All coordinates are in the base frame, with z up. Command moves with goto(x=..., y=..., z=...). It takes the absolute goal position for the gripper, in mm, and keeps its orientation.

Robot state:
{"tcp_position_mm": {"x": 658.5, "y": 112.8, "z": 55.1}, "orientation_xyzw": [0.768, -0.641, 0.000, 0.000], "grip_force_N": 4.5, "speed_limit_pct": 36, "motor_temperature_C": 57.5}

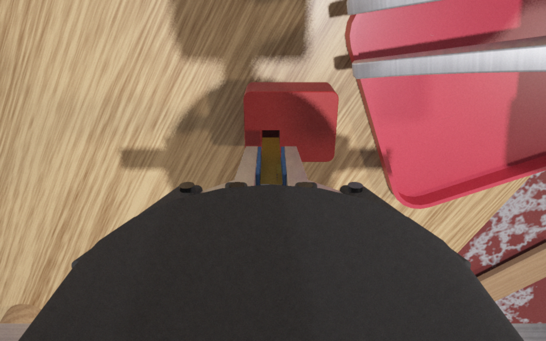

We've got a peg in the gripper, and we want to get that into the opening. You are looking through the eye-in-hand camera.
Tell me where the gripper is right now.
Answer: {"x": 658.5, "y": 112.8, "z": 55.1}
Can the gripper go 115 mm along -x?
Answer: goto(x=543.5, y=112.8, z=55.1)
